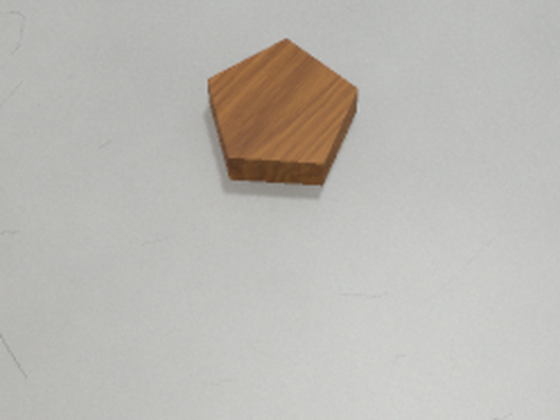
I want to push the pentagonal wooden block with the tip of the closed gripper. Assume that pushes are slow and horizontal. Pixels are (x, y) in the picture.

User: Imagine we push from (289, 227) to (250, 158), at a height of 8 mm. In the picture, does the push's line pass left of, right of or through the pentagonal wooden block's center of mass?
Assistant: Left of it

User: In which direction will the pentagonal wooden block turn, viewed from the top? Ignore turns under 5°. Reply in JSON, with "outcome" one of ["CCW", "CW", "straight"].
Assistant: {"outcome": "CW"}
